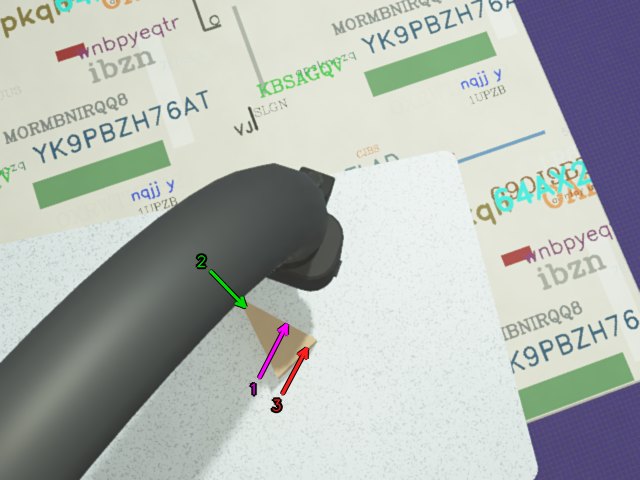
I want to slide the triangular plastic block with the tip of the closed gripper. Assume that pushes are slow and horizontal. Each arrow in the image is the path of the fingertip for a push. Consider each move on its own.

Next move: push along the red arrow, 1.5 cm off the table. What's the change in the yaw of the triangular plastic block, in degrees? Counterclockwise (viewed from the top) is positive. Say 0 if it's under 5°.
10

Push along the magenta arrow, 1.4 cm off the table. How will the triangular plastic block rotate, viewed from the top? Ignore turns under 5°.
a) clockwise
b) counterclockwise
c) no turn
b

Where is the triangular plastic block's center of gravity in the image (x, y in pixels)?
(277, 339)
